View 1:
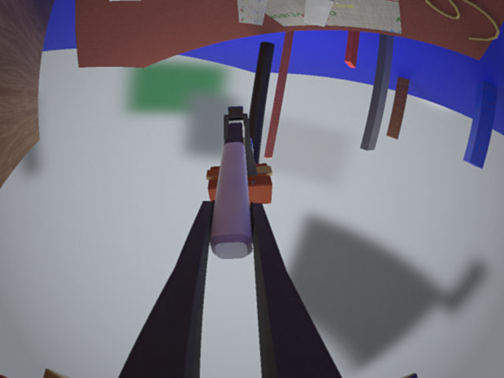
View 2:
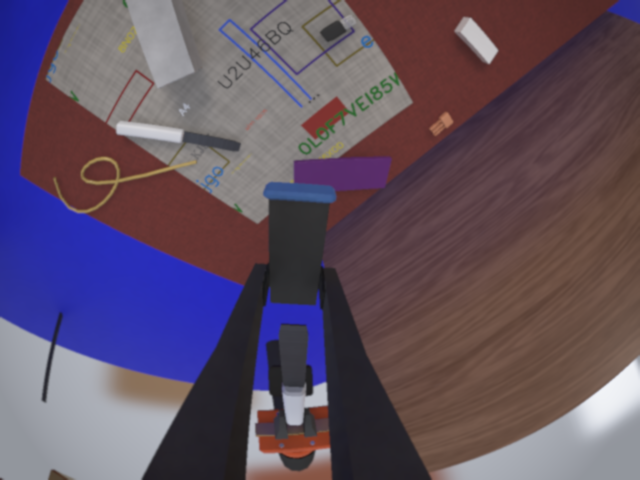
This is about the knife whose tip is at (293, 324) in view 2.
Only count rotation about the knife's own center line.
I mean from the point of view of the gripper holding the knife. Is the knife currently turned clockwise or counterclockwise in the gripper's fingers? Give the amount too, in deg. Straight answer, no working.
counterclockwise, 7°

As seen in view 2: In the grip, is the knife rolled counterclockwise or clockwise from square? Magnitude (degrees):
clockwise, 7°

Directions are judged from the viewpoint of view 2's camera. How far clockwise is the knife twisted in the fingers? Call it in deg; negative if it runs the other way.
7

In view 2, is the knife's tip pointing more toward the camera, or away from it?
toward

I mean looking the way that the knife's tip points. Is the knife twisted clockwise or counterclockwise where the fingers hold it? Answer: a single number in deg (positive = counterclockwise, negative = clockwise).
7
